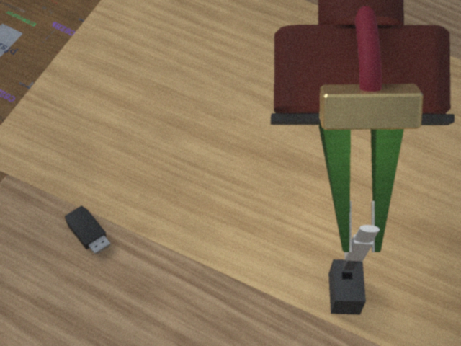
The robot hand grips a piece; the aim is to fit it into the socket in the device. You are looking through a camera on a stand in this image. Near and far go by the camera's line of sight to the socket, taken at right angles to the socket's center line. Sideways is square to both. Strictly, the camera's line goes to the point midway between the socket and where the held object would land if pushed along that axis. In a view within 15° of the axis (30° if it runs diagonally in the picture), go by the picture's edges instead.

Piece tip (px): (347, 267)
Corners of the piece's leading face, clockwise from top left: (342, 263), (352, 264), (353, 270), (343, 269)
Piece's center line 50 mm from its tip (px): (366, 234)
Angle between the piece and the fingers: 62°
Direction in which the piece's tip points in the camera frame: [-0.13, 0.53, 0.84]
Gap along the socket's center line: 11 mm
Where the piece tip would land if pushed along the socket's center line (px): (345, 273)
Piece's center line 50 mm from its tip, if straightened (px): (360, 233)
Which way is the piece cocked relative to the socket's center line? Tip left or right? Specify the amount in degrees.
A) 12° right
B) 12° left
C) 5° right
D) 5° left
D
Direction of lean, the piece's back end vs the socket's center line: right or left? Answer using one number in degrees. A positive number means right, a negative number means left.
5
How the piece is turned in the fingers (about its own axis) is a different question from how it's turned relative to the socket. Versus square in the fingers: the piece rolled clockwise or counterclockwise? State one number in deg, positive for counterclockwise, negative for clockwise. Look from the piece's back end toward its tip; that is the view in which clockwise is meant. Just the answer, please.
0
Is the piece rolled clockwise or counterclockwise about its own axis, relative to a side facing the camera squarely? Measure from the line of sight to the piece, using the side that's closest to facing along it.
Counterclockwise
